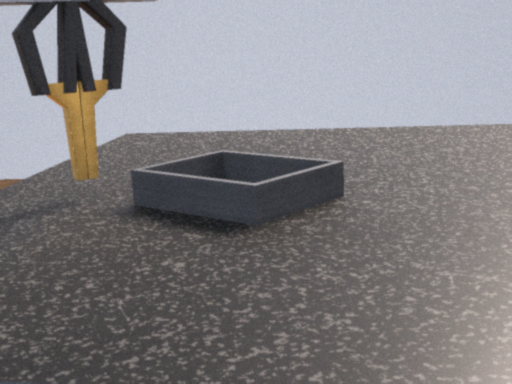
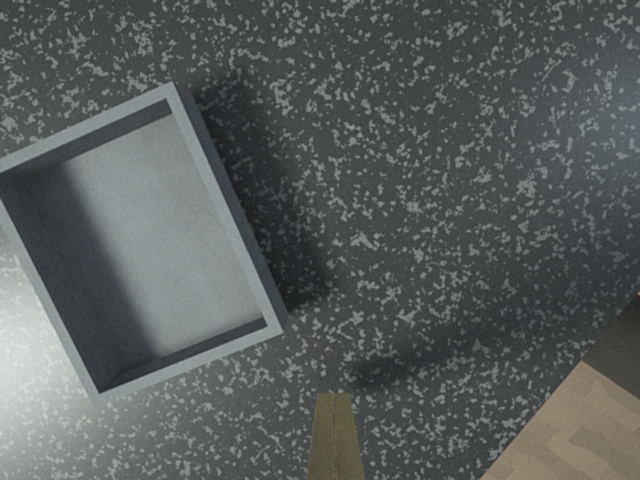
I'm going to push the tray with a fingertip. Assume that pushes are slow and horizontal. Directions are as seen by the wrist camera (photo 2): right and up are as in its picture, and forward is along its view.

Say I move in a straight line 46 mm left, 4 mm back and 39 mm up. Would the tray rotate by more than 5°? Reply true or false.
false
